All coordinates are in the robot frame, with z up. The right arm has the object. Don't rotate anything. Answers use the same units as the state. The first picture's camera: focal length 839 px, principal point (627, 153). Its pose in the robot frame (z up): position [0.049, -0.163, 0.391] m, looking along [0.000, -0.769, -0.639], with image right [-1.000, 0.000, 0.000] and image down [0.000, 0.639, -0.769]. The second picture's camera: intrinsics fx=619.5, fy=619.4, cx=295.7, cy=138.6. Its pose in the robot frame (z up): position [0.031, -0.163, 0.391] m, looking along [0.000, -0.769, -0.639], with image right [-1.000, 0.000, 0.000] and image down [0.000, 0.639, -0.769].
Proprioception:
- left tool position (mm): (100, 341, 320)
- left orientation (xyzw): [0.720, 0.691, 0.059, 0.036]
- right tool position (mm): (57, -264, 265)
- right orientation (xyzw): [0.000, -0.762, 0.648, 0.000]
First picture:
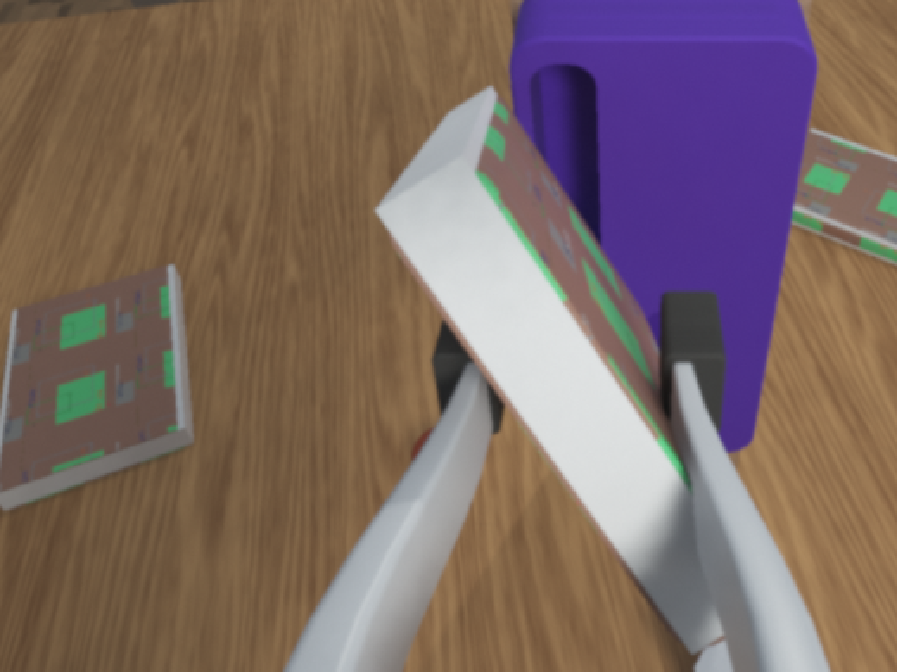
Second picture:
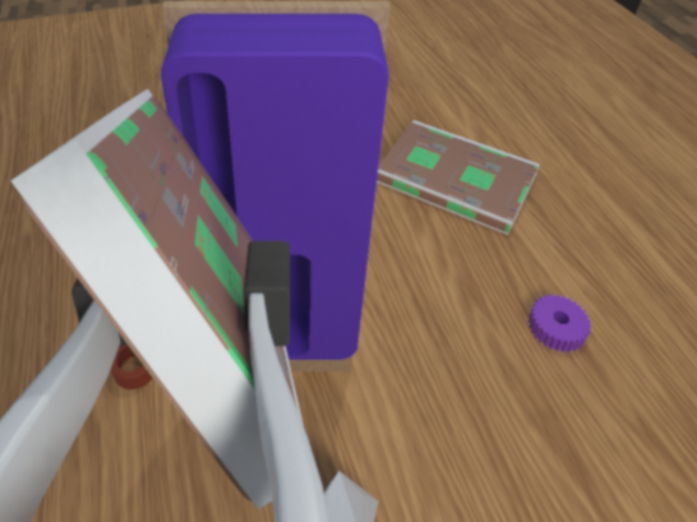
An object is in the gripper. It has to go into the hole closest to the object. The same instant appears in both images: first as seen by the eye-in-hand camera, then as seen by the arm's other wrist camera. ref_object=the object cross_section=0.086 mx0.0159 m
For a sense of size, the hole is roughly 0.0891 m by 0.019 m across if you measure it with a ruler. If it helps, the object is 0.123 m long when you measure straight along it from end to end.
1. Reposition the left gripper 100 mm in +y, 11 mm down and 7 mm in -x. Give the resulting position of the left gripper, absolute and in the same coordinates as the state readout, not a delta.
(93, 441, 309)

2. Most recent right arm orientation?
[0.000, -0.762, 0.648, 0.000]
